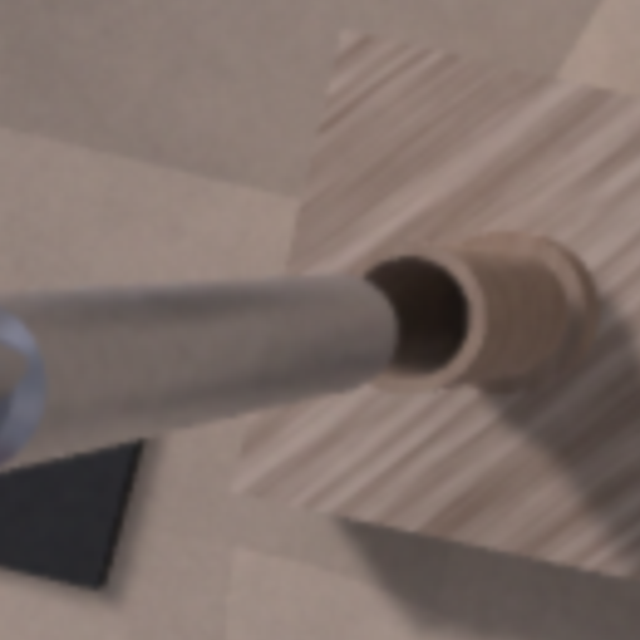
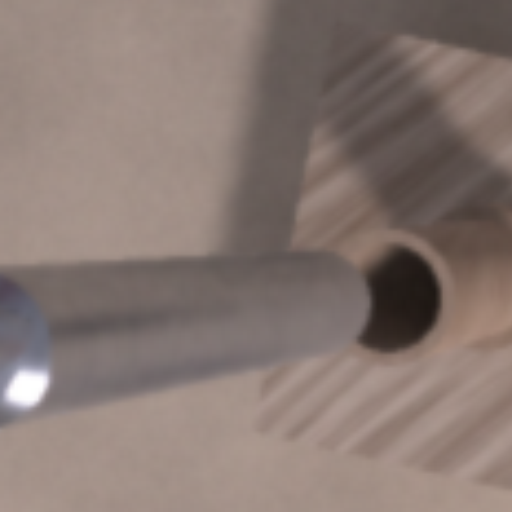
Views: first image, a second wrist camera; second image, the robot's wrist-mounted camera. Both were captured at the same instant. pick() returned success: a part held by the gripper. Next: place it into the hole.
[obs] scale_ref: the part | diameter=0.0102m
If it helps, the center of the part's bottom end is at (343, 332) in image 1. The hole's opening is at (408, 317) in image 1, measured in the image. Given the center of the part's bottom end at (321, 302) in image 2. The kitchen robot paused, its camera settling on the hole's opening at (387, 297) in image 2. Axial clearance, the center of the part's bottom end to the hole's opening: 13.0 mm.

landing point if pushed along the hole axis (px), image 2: (387, 289)
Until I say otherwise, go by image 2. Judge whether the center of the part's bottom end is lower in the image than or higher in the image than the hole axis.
higher
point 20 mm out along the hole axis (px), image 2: (280, 319)
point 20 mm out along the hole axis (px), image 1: (301, 324)
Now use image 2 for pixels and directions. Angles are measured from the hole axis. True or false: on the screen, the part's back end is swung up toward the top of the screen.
True
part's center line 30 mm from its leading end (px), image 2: (106, 331)
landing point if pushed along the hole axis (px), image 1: (408, 327)
